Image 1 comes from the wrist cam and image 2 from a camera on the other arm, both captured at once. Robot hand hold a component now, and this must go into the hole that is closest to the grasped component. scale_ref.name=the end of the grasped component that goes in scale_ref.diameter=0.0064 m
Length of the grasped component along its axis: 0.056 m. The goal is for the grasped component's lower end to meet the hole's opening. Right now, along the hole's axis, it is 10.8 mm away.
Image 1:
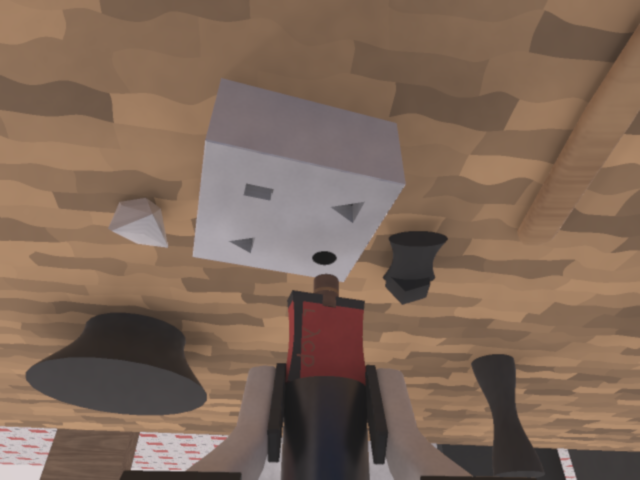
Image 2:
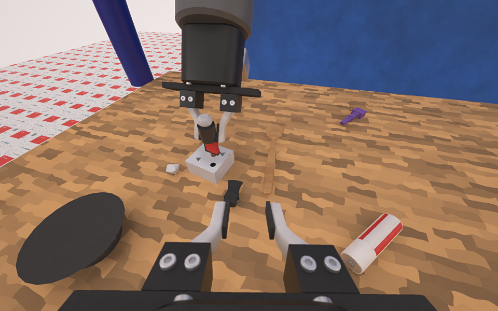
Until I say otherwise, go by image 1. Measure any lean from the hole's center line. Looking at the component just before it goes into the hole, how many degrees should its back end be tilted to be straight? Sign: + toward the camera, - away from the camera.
+3°
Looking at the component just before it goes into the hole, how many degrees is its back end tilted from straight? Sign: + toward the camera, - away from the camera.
-3°
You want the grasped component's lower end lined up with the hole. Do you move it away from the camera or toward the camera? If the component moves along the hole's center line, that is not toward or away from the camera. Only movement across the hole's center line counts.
Away
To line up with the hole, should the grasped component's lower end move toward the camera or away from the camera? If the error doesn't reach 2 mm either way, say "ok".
Away
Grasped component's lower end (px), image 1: [326, 279]
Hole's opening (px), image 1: [324, 258]
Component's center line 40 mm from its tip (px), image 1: [325, 452]
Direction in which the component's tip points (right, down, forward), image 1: [0.01, -0.83, 0.56]
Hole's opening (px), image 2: [213, 164]
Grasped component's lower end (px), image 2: [213, 155]
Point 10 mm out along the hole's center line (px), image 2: [211, 159]
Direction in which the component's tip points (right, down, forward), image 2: [0.03, 0.68, 0.73]
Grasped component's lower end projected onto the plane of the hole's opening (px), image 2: [214, 161]
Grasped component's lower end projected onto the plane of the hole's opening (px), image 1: [326, 245]
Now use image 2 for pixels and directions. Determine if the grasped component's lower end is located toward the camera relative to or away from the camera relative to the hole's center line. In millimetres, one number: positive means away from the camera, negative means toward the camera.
5.0
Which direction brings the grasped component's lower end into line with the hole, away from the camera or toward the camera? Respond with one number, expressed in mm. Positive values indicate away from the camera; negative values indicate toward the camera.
-5.0
